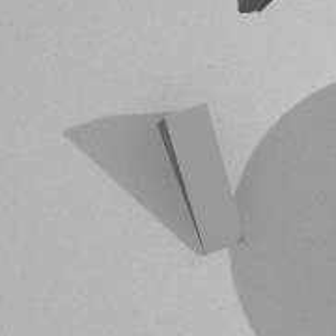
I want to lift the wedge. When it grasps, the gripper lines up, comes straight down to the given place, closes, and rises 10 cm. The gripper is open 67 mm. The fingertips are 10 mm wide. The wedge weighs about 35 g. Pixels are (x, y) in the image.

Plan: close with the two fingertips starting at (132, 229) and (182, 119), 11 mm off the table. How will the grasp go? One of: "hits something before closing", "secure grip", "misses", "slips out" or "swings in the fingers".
hits something before closing
